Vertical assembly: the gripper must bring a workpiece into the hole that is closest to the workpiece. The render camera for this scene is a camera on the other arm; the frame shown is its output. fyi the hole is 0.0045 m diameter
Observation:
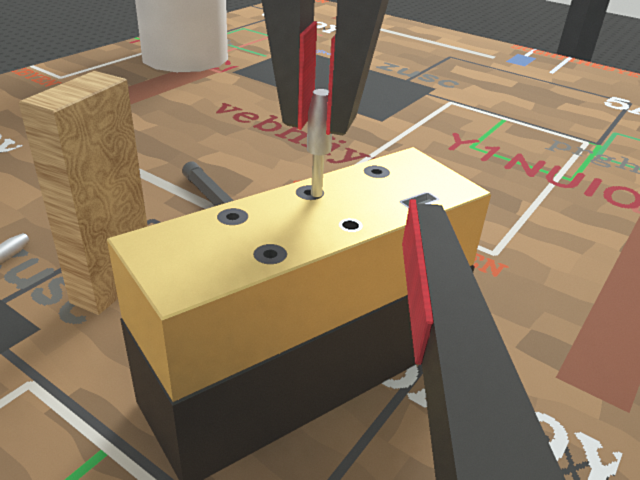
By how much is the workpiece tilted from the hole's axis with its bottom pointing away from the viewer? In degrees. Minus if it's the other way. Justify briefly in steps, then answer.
Bottom at (316, 195)
30 mm back along its center line: (320, 116)
If it were straight, that would be at (321, 116)
The difference has a component of 0.1 px toward the viewer
At about 1.26 px/mm, that's 0.1 / 1.26 = 0.1 mm
Its upper end leans asin(0.1 / 30) = 0° that way
Answer: 0
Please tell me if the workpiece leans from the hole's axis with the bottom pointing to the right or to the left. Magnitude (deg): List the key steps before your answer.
Bottom at (316, 195)
30 mm back along its center line: (320, 116)
If it were straight, that would be at (321, 116)
The difference has a component of 0.5 px to the left
At about 3.08 px/mm, that's 0.5 / 3.08 = 0.2 mm
Its upper end leans asin(0.2 / 30) = 0° that way
Answer: 0°
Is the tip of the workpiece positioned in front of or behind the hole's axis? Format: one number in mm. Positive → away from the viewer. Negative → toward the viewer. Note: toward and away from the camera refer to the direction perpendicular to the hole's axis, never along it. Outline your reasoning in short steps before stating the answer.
Bottom at (316, 195), hole at (309, 192)
Gap along the axis ≈ 0.2 mm
Pushed straight in, it lands at (316, 195)
Its miss has a component of 2.9 px toward the viewer
Scale that way ≈ 1.46 px/mm
Offset = 2.9 / 1.46 = 2.0 mm
Answer: -2.0
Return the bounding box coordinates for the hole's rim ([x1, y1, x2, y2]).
[303, 189, 316, 195]
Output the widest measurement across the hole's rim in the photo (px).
12 px
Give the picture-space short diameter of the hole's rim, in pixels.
6 px
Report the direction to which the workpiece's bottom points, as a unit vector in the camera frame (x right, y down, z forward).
[-0.05, 0.81, 0.58]
